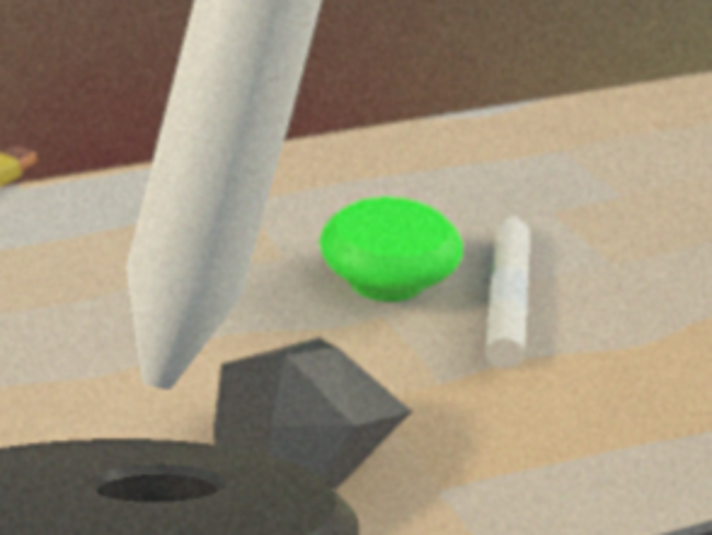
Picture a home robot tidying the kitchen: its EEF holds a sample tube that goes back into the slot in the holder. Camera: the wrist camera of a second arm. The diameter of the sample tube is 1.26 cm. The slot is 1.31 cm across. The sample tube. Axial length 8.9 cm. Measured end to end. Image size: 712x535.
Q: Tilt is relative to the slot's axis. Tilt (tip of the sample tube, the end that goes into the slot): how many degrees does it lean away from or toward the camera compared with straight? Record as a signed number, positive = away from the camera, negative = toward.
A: -4°
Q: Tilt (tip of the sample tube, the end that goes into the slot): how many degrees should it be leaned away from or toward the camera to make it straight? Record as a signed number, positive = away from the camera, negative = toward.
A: 4°
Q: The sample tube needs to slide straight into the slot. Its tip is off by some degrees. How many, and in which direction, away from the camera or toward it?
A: 4 degrees, toward the camera.
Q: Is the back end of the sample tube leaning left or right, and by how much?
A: Right, 15°
